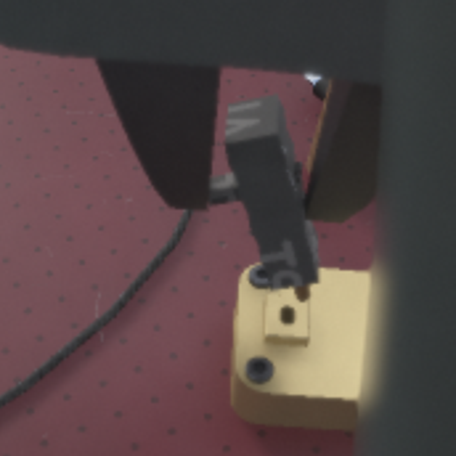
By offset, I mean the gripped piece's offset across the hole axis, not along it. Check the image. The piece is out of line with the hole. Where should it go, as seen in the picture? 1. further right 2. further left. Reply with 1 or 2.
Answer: 2
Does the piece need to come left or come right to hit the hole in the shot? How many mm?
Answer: Left, 2.4 mm
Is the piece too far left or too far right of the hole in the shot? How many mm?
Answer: Right, 2.4 mm
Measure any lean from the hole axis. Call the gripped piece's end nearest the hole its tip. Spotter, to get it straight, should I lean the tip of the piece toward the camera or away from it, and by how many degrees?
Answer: Away from the camera, 4°
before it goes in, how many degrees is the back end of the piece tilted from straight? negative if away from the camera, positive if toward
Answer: -4°
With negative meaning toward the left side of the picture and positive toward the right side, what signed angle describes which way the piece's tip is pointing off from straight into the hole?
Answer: +22°
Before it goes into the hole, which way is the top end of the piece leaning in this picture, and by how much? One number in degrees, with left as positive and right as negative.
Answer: 22°
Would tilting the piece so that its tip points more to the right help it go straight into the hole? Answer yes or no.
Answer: no
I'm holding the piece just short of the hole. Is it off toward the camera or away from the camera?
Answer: It's off toward the camera.
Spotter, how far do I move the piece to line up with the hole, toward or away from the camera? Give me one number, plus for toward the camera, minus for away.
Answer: -1.8 mm
